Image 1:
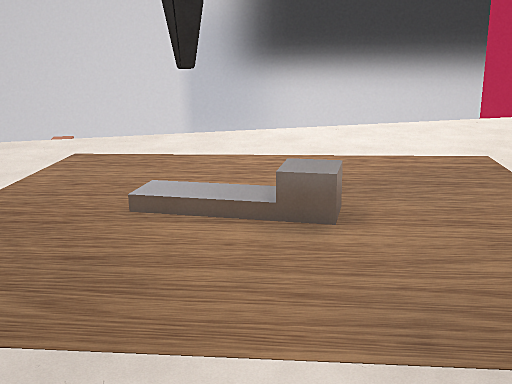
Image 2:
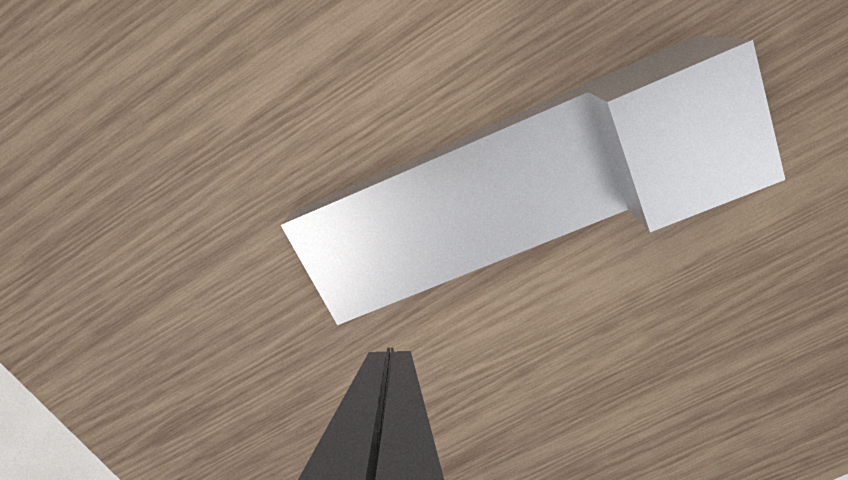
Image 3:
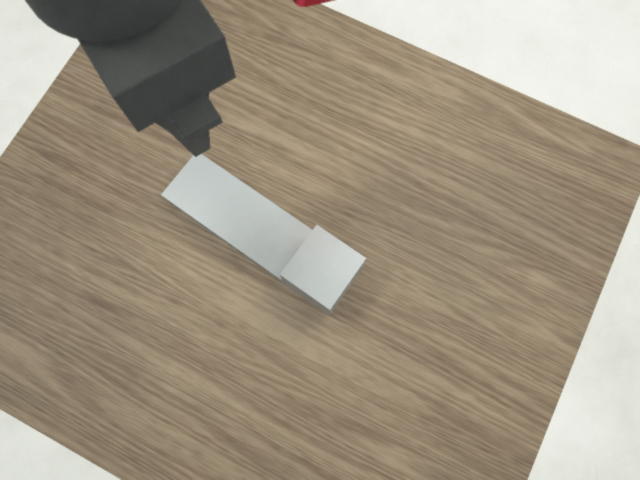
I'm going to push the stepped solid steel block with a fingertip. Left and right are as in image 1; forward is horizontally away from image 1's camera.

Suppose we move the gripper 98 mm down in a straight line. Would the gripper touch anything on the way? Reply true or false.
true
